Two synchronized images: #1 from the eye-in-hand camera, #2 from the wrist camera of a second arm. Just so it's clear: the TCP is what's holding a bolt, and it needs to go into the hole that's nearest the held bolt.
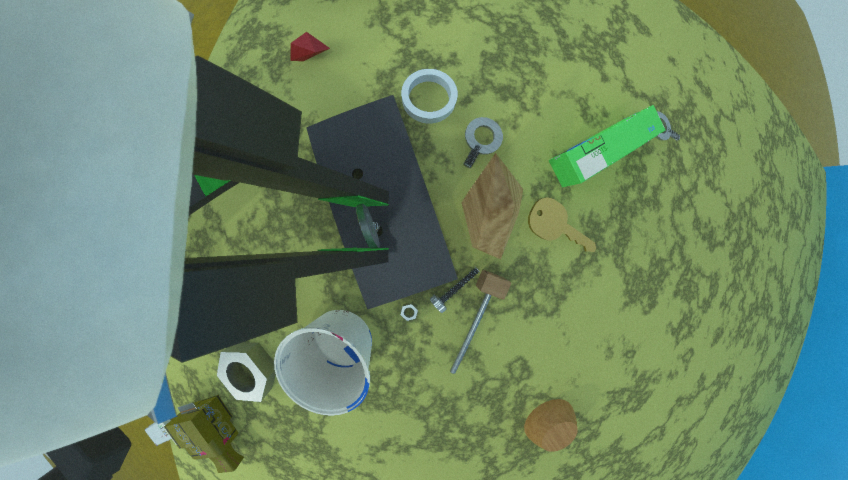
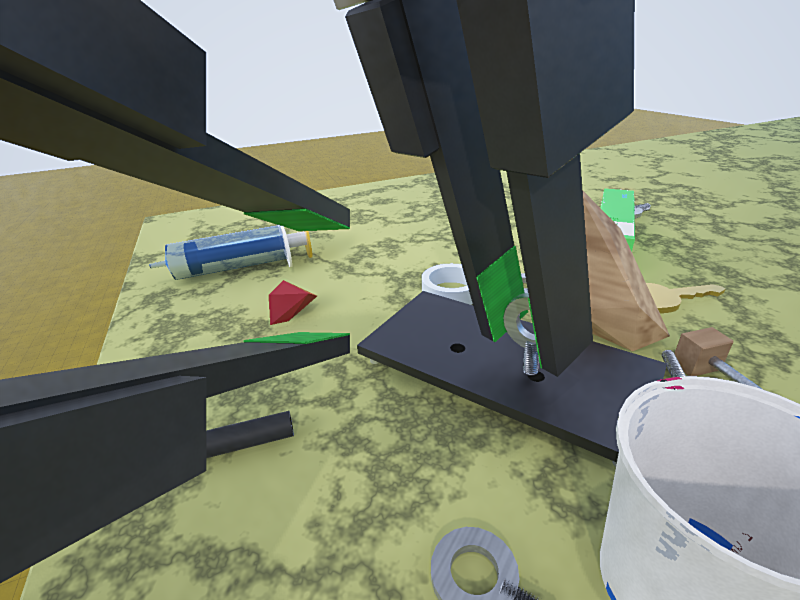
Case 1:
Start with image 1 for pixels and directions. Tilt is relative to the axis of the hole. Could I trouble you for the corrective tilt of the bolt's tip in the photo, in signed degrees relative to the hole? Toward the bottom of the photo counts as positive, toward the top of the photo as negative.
-2°

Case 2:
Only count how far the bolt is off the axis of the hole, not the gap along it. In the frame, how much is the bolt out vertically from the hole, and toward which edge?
2.2 mm, toward the top edge

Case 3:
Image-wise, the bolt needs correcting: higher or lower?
Lower

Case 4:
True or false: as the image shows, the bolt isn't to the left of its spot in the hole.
False

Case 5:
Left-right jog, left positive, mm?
-1.1 mm

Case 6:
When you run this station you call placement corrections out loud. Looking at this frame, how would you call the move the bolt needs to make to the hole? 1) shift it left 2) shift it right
2
